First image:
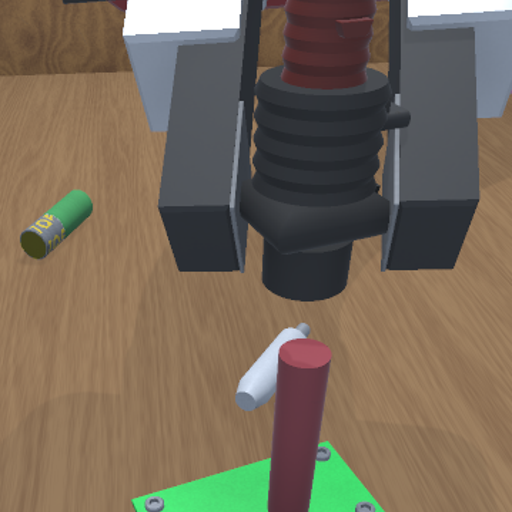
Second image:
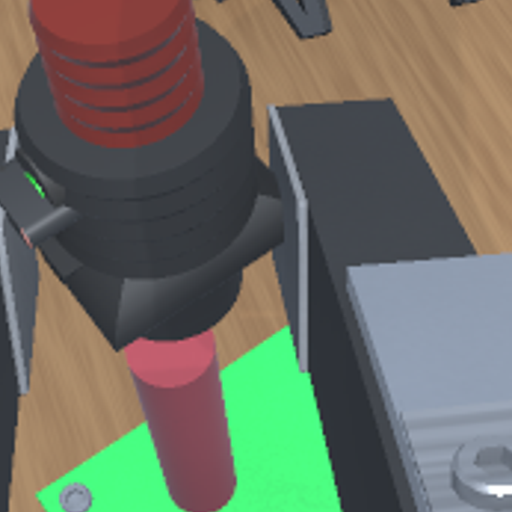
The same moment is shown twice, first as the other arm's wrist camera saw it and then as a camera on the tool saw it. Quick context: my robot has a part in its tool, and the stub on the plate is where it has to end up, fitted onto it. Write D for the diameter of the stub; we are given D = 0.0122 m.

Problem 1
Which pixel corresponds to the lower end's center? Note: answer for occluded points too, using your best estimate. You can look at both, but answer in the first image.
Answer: (304, 280)
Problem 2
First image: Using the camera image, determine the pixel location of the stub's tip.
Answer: (305, 352)
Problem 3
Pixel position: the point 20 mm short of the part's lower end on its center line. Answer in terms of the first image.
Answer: (313, 180)
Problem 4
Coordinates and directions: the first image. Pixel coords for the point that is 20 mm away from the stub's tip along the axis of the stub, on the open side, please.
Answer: (314, 271)
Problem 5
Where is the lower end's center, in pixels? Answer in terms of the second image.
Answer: (169, 277)
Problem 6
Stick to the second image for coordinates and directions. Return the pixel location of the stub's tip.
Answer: (169, 346)
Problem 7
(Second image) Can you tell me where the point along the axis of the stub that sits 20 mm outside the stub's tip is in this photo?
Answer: (152, 271)
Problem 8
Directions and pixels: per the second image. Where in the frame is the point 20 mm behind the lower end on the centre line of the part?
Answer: (149, 184)
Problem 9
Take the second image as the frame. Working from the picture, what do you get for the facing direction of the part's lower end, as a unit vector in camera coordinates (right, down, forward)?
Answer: [0.16, 0.51, 0.84]
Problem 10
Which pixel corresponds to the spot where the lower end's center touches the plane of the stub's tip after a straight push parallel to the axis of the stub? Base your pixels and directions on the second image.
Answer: (183, 343)
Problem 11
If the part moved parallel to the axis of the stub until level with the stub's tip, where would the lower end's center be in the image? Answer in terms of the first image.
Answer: (297, 352)
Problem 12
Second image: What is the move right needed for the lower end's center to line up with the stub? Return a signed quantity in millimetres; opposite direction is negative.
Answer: -1.9
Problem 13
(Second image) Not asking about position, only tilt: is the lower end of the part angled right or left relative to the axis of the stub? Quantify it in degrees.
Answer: 0.1° left
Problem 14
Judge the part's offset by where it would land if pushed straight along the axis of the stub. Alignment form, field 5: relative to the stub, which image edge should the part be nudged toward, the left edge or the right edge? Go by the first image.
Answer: Right edge
